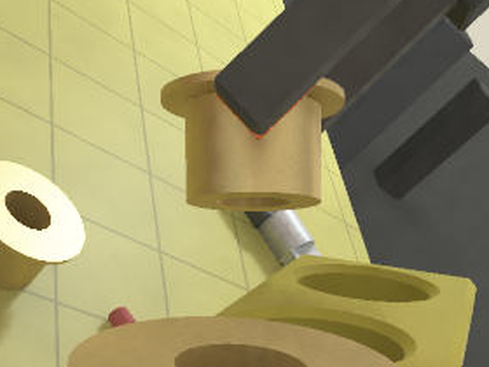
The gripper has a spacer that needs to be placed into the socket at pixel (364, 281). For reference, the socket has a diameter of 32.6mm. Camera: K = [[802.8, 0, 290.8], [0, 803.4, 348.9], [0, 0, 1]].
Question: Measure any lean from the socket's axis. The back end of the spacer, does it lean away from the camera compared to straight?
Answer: Yes
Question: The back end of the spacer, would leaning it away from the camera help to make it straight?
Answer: No
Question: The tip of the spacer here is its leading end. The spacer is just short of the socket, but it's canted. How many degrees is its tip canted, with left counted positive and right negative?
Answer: -6°
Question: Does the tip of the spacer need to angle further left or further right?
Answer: Further left
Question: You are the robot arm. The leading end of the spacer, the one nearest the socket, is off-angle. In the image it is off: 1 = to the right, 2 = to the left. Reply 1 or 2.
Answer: 1
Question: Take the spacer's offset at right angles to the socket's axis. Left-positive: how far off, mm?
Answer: 28 mm
